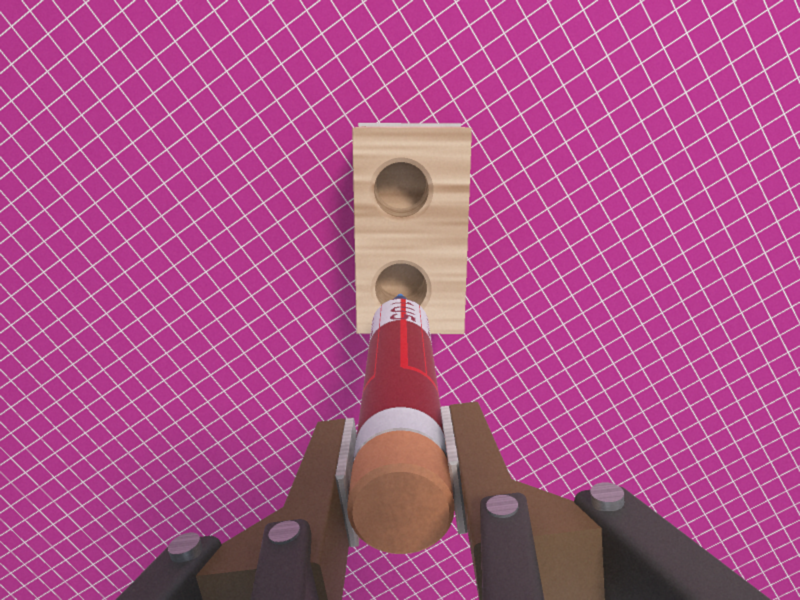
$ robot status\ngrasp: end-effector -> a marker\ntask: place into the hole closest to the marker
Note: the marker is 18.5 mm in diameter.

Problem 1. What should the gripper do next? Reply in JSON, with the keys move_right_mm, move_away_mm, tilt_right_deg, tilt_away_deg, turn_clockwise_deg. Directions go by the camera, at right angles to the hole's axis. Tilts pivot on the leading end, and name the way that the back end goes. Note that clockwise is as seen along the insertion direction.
{"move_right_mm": 0.3, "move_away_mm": 0.2, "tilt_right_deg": 0, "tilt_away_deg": 0, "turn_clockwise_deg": 0}
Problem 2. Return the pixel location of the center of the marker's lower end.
[400, 296]
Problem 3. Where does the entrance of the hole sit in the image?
[401, 289]
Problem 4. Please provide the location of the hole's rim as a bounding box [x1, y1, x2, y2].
[375, 264, 427, 314]
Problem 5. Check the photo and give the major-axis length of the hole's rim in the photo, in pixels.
52 px
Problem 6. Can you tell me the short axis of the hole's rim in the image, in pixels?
50 px
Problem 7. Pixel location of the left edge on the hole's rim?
[374, 289]
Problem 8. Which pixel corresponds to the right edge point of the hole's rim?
[427, 289]
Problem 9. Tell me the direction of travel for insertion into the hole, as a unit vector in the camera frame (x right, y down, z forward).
[0.00, -0.30, 0.96]
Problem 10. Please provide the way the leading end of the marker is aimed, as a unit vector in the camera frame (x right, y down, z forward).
[0.00, -0.30, 0.95]
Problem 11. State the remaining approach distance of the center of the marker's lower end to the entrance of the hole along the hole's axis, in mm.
9.2 mm
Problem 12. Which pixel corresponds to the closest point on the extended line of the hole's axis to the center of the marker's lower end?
[401, 296]
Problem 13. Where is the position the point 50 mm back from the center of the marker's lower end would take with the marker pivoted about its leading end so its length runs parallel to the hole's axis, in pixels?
[400, 344]
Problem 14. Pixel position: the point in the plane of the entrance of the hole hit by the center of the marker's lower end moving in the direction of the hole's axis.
[400, 289]
